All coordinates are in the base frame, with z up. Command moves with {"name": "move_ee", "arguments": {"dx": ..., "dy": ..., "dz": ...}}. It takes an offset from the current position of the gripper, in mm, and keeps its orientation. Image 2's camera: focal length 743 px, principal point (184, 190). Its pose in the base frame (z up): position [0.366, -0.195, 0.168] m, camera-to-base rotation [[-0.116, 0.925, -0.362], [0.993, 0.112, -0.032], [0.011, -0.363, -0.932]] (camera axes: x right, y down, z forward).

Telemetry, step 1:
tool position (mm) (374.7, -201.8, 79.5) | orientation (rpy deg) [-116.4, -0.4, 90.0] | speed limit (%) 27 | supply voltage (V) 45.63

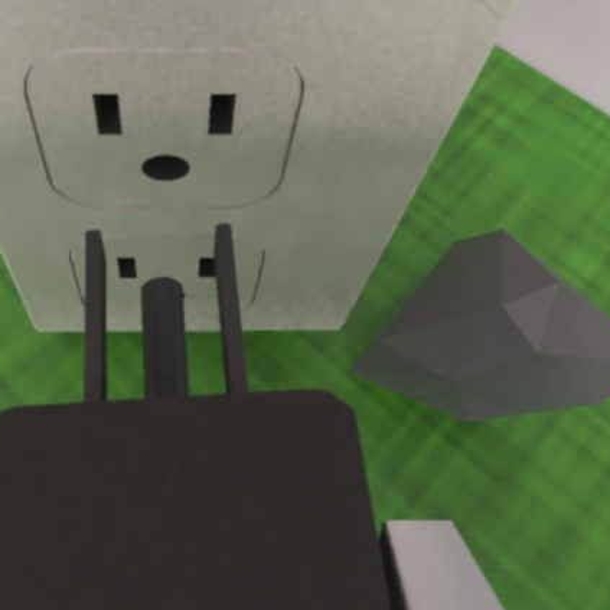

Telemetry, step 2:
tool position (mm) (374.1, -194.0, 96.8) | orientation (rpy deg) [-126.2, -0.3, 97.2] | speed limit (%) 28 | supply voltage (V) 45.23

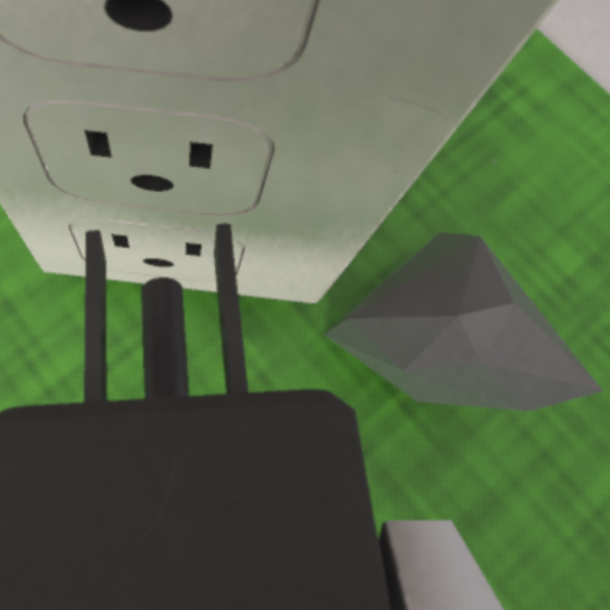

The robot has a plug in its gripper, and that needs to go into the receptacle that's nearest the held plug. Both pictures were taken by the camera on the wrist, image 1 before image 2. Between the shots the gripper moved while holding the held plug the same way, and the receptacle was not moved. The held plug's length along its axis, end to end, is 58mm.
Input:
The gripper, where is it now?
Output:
(374.1, -194.0, 96.8)

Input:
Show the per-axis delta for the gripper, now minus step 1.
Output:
(-0.6, 7.8, 17.3)

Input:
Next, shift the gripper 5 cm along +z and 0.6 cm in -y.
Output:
{"name": "move_ee", "arguments": {"dx": 0.0, "dy": -6.0, "dz": 50.0}}
